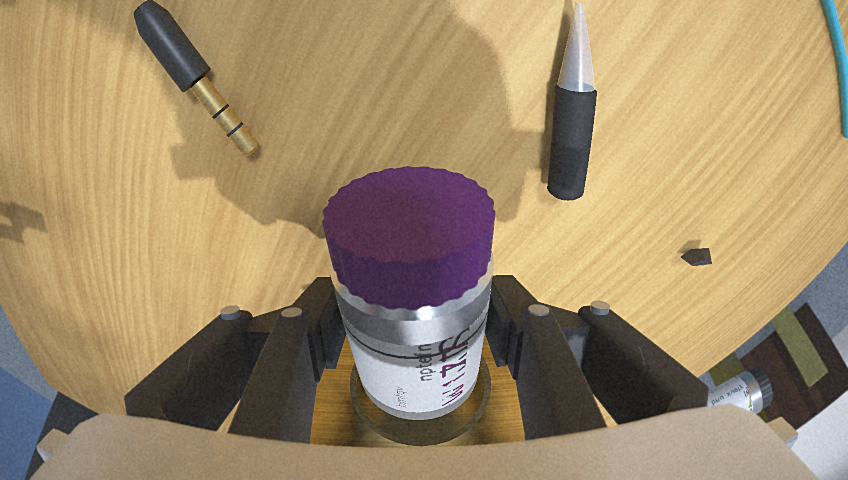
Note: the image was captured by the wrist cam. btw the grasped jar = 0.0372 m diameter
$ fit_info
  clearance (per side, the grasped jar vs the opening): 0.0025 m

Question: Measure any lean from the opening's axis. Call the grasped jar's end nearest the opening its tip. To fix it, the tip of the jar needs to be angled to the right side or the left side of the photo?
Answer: It needs to be angled to the left side.
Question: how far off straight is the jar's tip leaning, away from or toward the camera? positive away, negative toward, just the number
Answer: -1.6°
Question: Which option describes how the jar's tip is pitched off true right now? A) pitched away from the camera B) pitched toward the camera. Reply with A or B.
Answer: B
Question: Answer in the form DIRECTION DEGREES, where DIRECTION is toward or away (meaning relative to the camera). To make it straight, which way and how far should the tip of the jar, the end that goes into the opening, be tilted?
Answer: away 1.6
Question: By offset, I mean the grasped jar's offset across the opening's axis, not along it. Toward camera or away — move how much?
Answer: 1.3 mm toward the camera.
